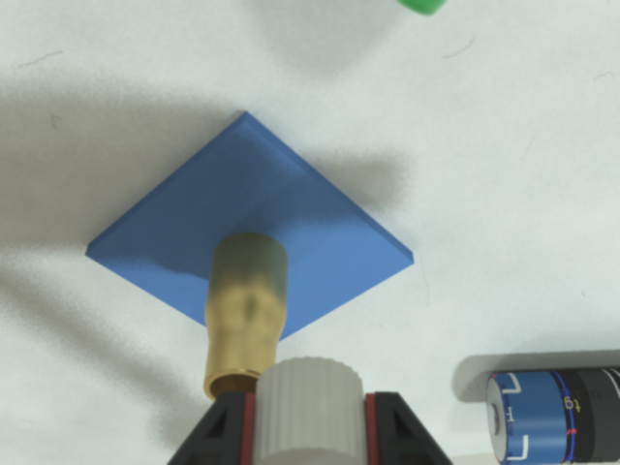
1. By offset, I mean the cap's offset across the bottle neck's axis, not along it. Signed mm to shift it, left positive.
13.5 mm
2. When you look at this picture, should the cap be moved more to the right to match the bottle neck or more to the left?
left
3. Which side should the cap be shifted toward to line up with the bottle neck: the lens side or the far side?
the far side
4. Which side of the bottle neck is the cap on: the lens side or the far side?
the lens side
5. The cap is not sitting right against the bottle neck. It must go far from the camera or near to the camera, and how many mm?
Far from the camera, by 13.3 mm.
